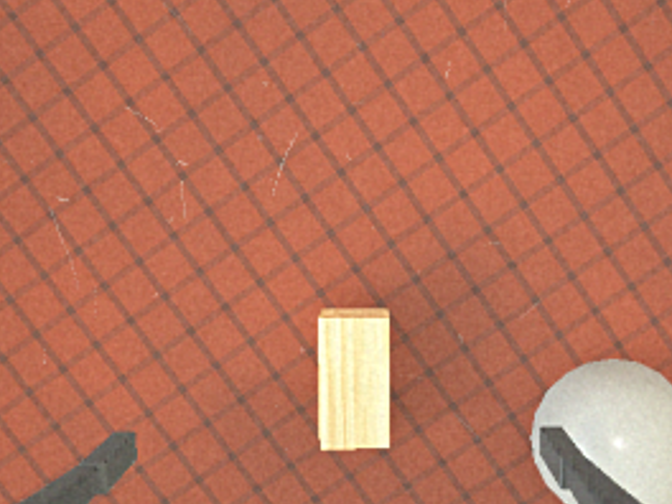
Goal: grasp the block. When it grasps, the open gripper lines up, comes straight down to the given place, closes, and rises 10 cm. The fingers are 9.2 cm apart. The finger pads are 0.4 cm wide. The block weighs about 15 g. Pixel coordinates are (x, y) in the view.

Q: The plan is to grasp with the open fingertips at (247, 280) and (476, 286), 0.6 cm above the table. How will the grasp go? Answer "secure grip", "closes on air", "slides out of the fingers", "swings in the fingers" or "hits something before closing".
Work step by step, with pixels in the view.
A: Way in: clear.
Between the pads: nothing. They close 0.9 cm to the side of it.
Answer: closes on air
